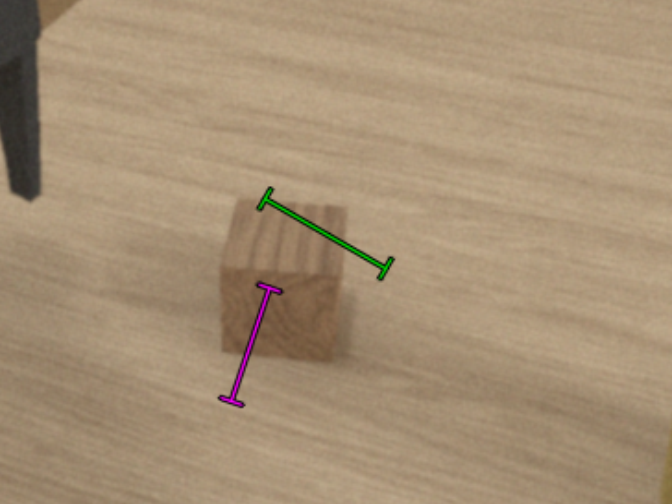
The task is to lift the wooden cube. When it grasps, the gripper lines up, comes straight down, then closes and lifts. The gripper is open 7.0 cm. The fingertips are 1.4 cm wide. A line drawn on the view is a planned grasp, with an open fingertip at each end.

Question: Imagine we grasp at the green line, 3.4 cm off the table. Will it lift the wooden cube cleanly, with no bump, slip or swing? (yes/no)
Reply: no
